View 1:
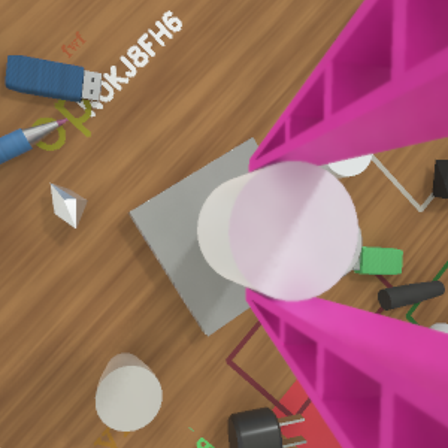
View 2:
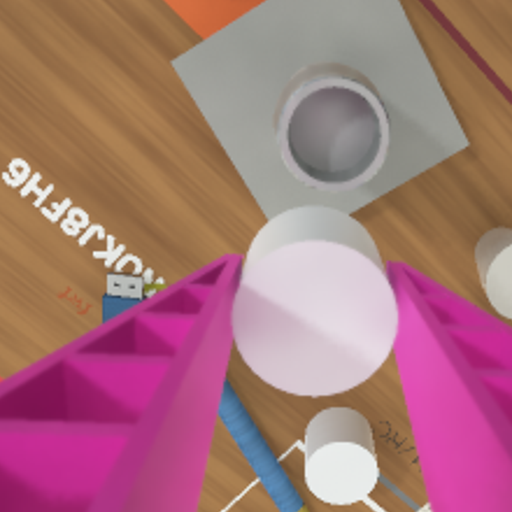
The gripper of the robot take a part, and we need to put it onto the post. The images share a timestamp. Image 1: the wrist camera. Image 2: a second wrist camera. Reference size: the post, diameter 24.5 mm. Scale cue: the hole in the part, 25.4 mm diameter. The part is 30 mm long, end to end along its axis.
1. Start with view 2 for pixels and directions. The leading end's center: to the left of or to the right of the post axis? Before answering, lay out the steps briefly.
Leading end at [313, 272], post at [334, 136]
Gap along the axis ≈ 8.0 mm
Pushed straight on, it lands at [313, 262]
Its miss has a component of 21.5 px to the left
Scale that way ≈ 4.51 px/mm
Offset = 21.5 / 4.51 = 4.8 mm
=> Left

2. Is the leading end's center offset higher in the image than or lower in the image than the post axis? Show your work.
Leading end at [313, 272], post at [334, 136]
Gap along the axis ≈ 8.0 mm
Pushed straight on, it lands at [313, 262]
Its miss has a component of 126.6 px toward the bottom of the picture
Scale that way ≈ 4.5 px/mm
Offset = 126.6 / 4.5 = 28.1 mm
=> Lower

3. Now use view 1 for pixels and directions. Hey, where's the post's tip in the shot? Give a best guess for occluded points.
[327, 242]

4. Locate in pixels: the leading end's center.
[249, 230]

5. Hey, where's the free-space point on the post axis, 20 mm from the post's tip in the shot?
[364, 244]

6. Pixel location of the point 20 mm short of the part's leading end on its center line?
[277, 230]

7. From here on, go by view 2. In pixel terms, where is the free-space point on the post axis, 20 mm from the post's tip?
[338, 147]

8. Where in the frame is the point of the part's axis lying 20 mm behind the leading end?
[314, 302]

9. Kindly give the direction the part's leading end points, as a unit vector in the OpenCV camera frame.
[-0.03, -0.36, 0.93]

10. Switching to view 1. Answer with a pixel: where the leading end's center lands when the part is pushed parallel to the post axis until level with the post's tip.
[240, 230]

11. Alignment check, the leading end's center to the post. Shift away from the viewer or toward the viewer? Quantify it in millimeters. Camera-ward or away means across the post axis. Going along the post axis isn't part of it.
28.4 mm away

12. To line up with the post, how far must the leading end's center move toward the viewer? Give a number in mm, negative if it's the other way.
-28.4
